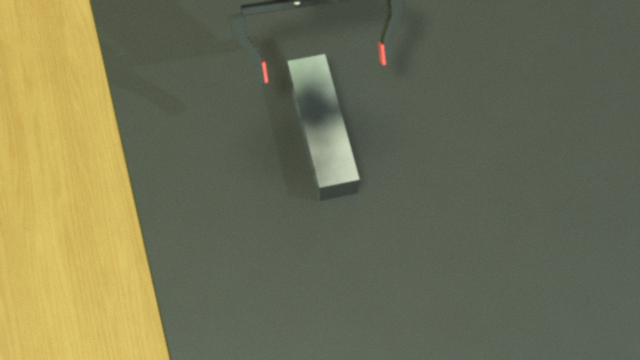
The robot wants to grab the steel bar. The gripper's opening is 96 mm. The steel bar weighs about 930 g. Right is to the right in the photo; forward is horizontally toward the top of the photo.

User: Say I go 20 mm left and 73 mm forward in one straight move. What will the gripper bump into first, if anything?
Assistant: Nothing
